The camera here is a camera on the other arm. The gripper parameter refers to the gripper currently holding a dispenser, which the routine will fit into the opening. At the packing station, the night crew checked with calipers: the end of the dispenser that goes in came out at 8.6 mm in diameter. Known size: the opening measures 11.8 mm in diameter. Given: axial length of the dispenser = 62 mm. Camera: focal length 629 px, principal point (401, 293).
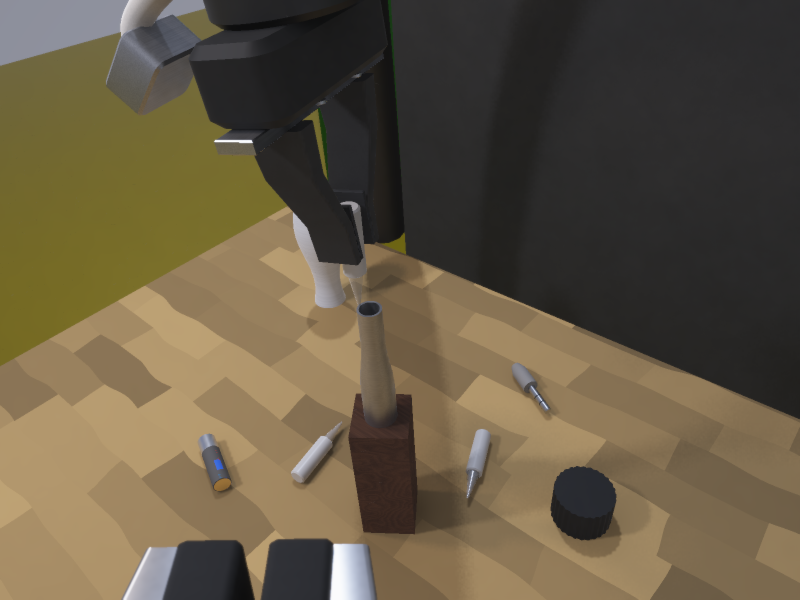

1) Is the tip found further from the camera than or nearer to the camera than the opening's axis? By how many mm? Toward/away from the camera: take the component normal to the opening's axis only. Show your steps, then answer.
Tip at (359, 305), opening at (369, 308)
Gap along the axis ≈ 1.1 mm
Pushed straight in, it lands at (359, 306)
Its miss has a component of 3.3 px further from the camera
Scale that way ≈ 1.12 px/mm
Offset = 3.3 / 1.12 = 2.9 mm
So: 2.9 mm further
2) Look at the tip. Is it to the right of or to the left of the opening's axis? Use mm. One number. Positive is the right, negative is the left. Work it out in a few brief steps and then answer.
Tip at (359, 305), opening at (369, 308)
Gap along the axis ≈ 1.1 mm
Pushed straight in, it lands at (359, 306)
Its miss has a component of 9.6 px to the left
Scale that way ≈ 1.81 px/mm
Offset = 9.6 / 1.81 = 5.3 mm
So: -5.3
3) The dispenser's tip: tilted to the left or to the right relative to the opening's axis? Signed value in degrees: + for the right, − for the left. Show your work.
Tip at (359, 305)
20 mm back along its center line: (355, 276)
If it were straight, that would be at (355, 276)
The difference has a component of 0.0 px to the right
At about 1.87 px/mm, that's 0.0 / 1.87 = 0.0 mm
Its back end leans asin(0.0 / 20) = 0° that way
So: 0
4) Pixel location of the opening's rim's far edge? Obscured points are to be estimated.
(368, 302)
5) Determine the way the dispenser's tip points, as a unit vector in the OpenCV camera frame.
[0.05, 0.79, 0.61]
